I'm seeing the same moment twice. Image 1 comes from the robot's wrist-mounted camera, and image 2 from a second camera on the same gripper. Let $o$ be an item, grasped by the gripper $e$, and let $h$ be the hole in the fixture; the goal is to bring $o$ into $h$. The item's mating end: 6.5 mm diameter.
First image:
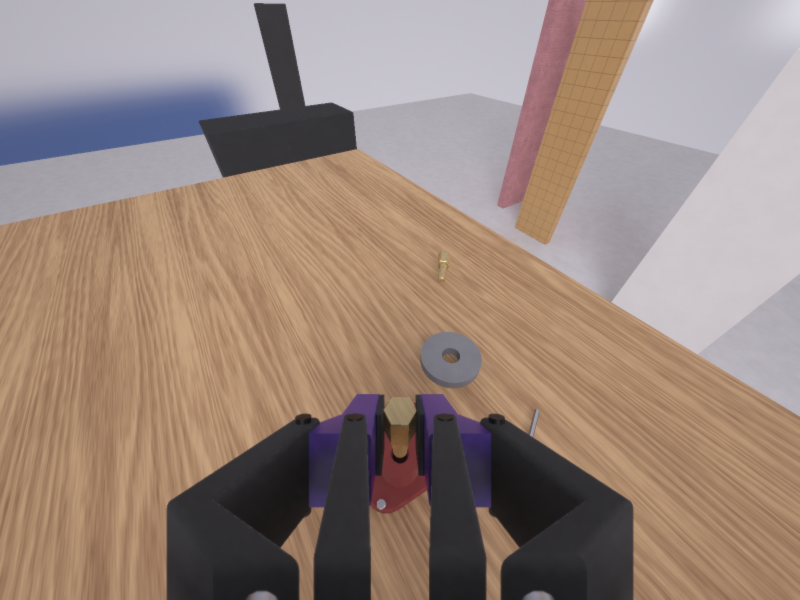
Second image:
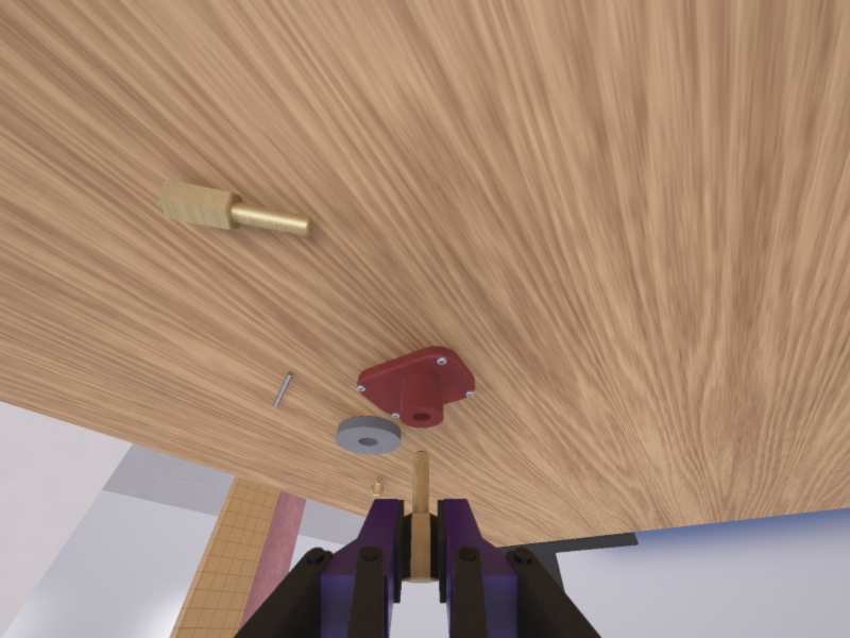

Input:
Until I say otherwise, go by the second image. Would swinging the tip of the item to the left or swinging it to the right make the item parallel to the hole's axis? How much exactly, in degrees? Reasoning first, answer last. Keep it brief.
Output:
Tip at [421, 453]
30 mm back along its center line: [420, 539]
If it were straight, that would be at [420, 539]
The difference has a component of 0.0 px to the left
At about 2.83 px/mm, that's 0.0 / 2.83 = 0.0 mm
Its back end leans asin(0.0 / 30) = 0° that way
Answer: 0 degrees

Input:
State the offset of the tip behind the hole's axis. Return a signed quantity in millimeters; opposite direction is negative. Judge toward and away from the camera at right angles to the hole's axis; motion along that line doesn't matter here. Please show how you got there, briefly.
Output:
The second image: tip at [421, 453], hole at [421, 417]
The first image: tip at [400, 450], hole at [399, 453]
Let g be the gap along the axis, d the offset away from the second image's camera, and s the offset to the right in the second image
s ≈ -0.1 mm
In the second image it looks 14.3 mm out along the axis: 0.89 g + 0.46 d = 14.3
In the first image it looks 1.3 mm out along the axis: 0.29 g + 0.96 d + 0.01 s = 1.3
Solving: g = 18.2 mm, d = -4.1 mm
Answer: -4.1
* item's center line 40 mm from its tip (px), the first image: [400, 411]
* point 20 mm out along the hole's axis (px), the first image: [399, 439]
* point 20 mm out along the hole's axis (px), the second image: [421, 461]
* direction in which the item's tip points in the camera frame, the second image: [0.00, -0.71, 0.71]
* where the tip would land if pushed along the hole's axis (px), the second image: [421, 413]
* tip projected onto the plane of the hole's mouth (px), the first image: [400, 462]
